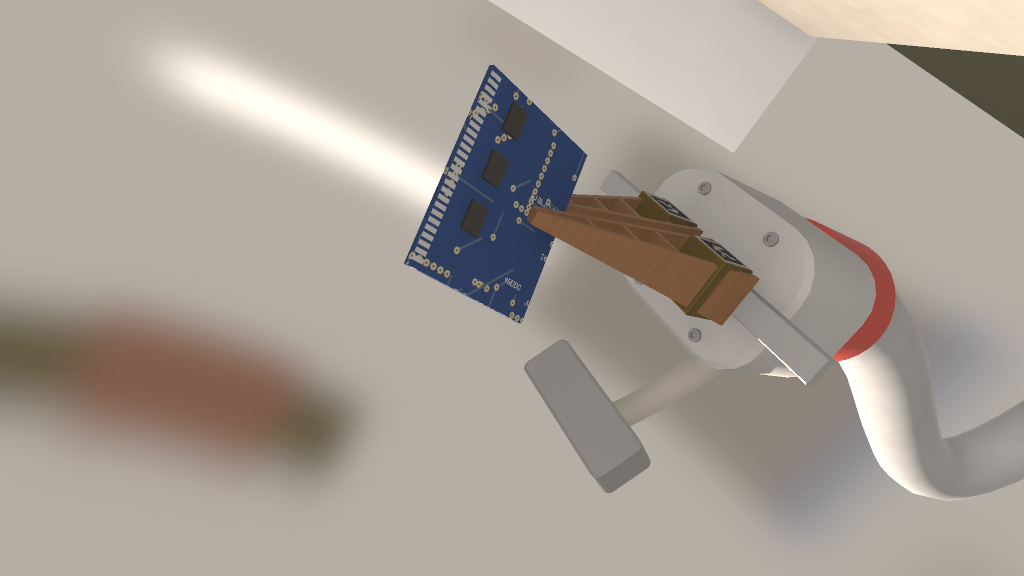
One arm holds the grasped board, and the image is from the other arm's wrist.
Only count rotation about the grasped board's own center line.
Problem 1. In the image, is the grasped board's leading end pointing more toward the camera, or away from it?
Toward
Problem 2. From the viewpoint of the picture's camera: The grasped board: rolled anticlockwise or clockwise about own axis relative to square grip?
Anticlockwise
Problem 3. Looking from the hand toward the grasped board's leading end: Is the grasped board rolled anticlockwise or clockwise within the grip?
Clockwise
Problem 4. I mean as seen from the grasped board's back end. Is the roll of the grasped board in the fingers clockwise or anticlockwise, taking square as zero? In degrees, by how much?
30° clockwise
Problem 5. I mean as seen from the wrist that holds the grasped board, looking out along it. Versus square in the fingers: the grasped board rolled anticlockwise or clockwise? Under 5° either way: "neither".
Clockwise
